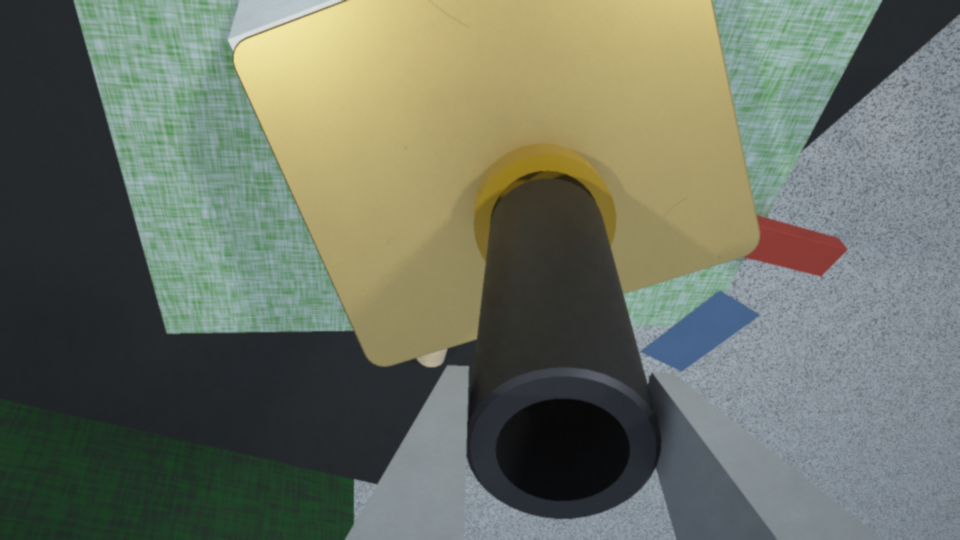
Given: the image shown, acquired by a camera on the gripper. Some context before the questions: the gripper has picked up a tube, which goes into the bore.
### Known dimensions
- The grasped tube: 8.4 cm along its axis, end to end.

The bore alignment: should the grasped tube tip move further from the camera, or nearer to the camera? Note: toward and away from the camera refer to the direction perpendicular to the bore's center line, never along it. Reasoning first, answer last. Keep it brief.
Leading end at (546, 232), bore at (544, 225)
Gap along the axis ≈ 10.6 mm
Pushed straight in, it lands at (543, 221)
Its miss has a component of 4.0 px nearer to the camera
Scale that way ≈ 3.4 px/mm
Offset = 4.0 / 3.4 = 1.2 mm
Final answer: Further
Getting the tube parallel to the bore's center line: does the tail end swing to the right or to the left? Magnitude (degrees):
Right, 5°
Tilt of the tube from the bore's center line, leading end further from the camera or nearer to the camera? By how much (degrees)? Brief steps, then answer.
If it were straight, the tube would be seen about 19° from end-on
It's seen about 24° from end-on
Its tail end leans 24 - 19 = 5° further from the camera, so its leading end points nearer to the camera
Final answer: Nearer, 5°
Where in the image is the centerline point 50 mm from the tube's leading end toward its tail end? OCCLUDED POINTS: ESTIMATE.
(553, 334)
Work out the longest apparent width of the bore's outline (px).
110 px
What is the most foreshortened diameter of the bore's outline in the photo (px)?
104 px
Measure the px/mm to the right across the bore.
3.6
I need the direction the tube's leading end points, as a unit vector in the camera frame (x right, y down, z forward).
[0.06, -0.45, 0.89]
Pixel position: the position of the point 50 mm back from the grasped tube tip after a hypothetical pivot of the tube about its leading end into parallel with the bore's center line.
(570, 310)
